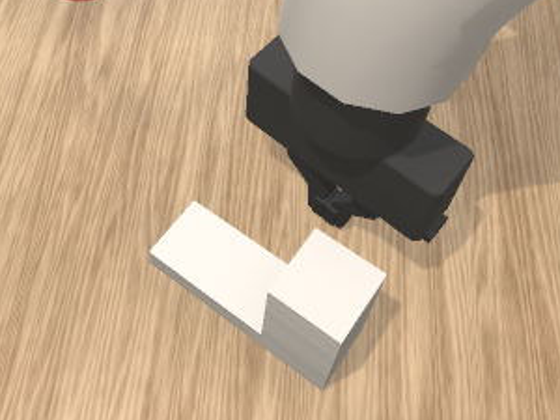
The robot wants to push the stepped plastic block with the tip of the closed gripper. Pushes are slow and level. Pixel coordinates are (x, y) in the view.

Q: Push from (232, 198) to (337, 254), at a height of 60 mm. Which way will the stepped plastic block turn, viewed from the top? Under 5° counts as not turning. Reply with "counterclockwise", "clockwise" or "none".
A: clockwise
